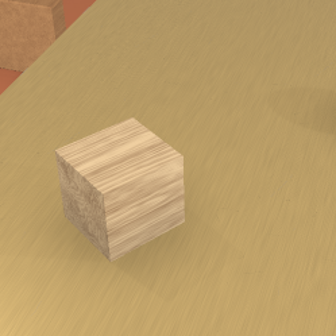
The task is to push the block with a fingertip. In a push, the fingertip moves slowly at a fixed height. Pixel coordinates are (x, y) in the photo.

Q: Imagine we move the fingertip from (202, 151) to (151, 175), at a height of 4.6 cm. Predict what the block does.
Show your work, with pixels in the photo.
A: In the photo, it goes mostly left.
The center of mass is at (121, 187). Projected to the push's height, it's at (119, 164).
The push's line passes below the center of mass.
Pushing left, below the center of mass, turns it clockwise.
Answer: It slides, and turns clockwise by about 30° (seen from above).
